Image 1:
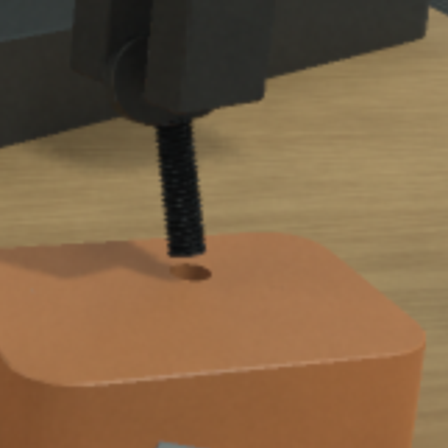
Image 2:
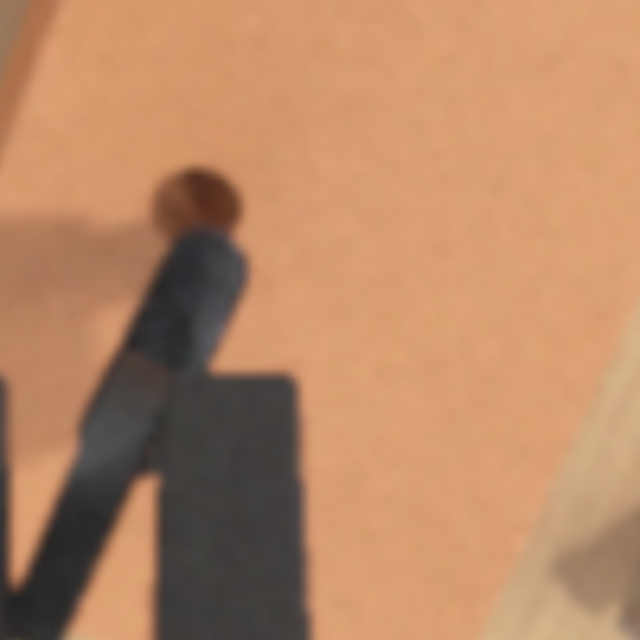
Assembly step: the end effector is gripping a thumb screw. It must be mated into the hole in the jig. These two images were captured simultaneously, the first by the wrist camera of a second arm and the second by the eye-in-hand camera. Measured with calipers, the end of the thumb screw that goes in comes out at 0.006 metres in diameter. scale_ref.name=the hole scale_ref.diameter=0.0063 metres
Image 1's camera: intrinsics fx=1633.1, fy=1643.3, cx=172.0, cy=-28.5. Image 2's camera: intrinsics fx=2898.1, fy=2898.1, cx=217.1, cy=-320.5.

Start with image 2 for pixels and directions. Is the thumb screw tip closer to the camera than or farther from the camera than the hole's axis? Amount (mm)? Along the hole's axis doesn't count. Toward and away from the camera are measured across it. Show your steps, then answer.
Image 2: tip at (209, 263), hole at (196, 209)
Image 1: tip at (187, 253), hole at (190, 272)
Let g be the gap along the axis, d the offset away from image 2's camera, and s the offset to the right in image 2
s ≈ 0.9 mm
In image 2 it looks 3.5 mm out along the axis: 0.5 g + 0.86 d = 3.5
In image 1 it looks 2.6 mm out along the axis: 0.92 g - 0.27 d - 0.27 s = 2.6
Solving: g = 3.7 mm, d = 1.9 mm
=> 1.9 mm farther
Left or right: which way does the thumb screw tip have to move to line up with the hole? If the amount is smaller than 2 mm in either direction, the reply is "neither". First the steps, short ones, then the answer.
Tip at (209, 263), hole at (196, 209)
Gap along the axis ≈ 3.6 mm
Pushed straight in, it lands at (209, 235)
Its miss has a component of 13.4 px right
Scale that way ≈ 15.12 px/mm
Offset = 13.4 / 15.12 = 0.9 mm
=> neither
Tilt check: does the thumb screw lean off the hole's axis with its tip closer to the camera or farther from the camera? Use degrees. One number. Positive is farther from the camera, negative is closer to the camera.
-2
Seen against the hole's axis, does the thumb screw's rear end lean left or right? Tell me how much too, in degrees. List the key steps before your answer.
Tip at (209, 263)
30 mm back along its center line: (67, 554)
If it were straight, that would be at (207, 550)
The difference has a component of 140.6 px left
At about 17.99 px/mm, that's 140.6 / 17.99 = 7.8 mm
Its rear end leans asin(7.8 / 30) = 15° that way, so its tip points right
=> 15 deg left
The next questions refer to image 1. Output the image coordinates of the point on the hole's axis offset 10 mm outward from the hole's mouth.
(197, 207)
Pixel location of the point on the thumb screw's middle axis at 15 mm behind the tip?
(176, 150)
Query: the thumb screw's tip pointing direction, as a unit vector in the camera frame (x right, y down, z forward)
[0.11, 0.99, 0.04]
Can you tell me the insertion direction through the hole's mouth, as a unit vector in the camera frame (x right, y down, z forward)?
[-0.10, 0.97, 0.21]
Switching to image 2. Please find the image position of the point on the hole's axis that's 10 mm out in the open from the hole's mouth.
(195, 290)
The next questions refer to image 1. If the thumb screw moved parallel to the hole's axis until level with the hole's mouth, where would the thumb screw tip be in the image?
(184, 277)
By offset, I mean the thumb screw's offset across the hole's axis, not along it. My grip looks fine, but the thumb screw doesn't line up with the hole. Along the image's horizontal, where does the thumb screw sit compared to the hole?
To the left of it.
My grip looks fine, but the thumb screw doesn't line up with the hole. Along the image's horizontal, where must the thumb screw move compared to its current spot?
To the right of it.
